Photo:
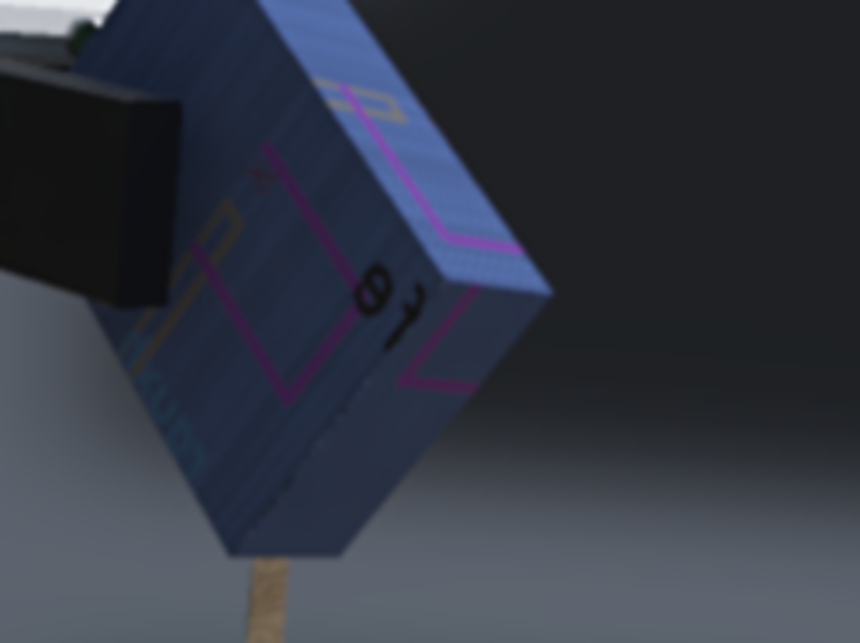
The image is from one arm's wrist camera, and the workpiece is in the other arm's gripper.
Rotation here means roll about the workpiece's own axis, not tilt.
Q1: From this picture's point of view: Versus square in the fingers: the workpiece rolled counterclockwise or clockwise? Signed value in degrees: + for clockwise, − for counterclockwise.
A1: 10
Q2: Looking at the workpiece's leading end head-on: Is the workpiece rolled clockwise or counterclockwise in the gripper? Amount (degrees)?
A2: 10° clockwise
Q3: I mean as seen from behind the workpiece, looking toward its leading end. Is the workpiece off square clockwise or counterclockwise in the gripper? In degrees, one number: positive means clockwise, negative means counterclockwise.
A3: -10
